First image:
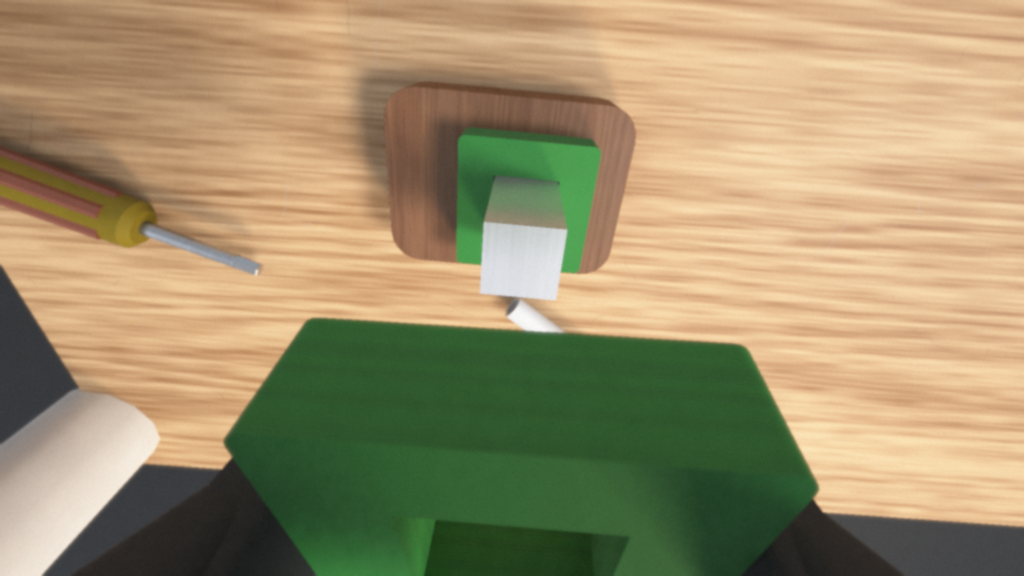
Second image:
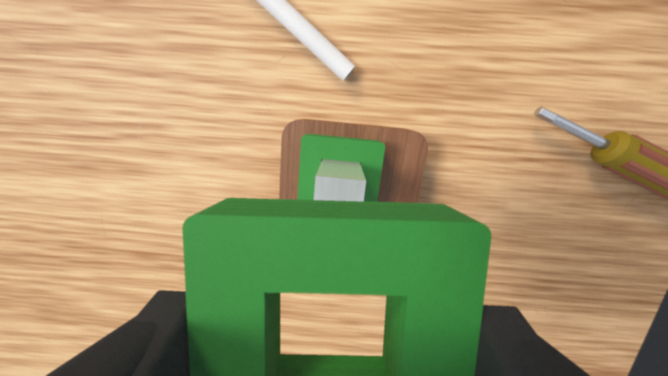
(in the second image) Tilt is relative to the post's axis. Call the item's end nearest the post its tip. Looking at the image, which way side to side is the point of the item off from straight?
Left
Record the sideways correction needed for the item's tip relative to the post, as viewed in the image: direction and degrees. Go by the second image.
Right, 2°
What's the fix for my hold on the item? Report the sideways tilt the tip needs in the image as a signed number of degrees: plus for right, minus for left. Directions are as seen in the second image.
2°
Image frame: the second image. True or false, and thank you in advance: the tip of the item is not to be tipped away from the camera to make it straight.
True
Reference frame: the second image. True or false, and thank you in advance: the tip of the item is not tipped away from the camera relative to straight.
False
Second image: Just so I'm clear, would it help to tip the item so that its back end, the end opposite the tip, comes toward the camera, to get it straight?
No
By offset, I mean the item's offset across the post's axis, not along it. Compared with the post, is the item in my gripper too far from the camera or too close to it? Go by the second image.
It's too far from the camera.
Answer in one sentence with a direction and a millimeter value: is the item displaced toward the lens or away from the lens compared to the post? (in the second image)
It is displaced 2.8 mm away from the lens.
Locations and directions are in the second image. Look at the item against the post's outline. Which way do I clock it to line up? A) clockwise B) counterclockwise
A
